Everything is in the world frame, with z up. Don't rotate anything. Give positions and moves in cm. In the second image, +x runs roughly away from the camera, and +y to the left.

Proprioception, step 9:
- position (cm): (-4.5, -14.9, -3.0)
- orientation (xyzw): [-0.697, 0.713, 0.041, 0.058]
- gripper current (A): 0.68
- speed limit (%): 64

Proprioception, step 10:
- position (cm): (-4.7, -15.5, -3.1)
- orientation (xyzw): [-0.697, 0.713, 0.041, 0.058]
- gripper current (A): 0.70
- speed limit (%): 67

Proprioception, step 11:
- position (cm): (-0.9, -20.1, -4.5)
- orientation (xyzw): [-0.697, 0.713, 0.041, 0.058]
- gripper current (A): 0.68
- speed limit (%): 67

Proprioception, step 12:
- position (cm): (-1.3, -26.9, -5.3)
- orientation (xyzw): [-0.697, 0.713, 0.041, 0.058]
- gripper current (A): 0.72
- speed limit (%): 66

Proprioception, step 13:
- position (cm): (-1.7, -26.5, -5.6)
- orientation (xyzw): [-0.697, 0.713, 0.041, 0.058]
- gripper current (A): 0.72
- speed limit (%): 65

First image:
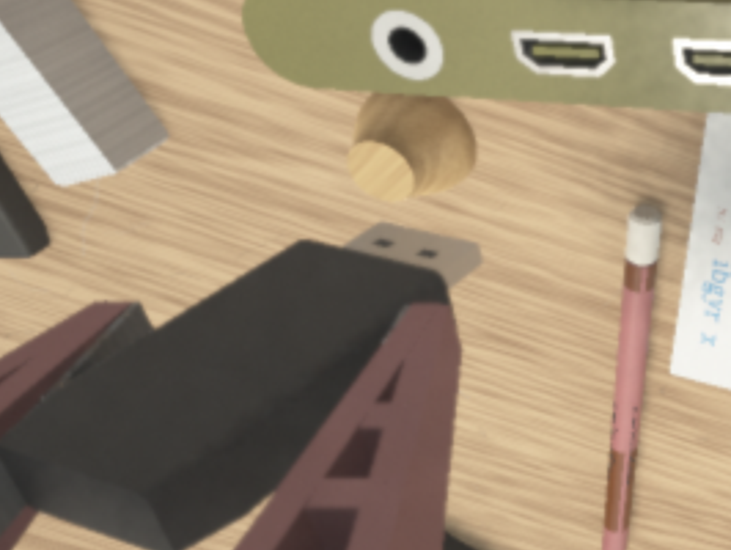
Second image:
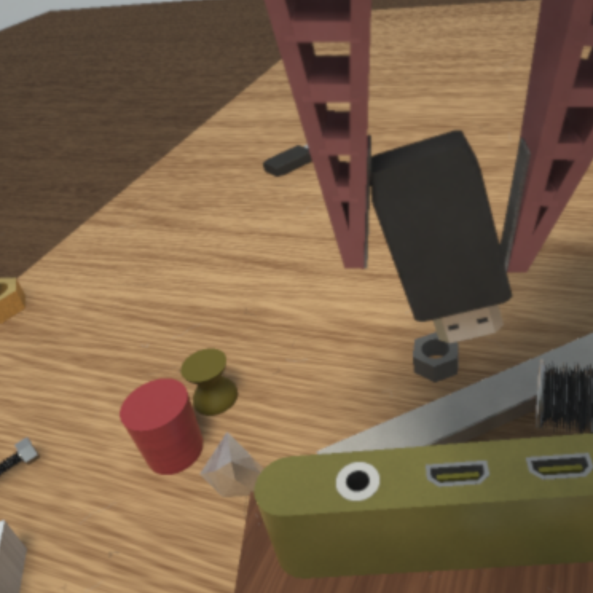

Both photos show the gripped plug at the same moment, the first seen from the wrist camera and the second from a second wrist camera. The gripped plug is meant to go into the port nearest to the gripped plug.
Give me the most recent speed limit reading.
65%

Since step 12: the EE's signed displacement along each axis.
(-0.4, 0.4, -0.3)

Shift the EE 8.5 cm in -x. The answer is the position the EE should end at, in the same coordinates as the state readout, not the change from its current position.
(-10.2, -26.5, -5.6)
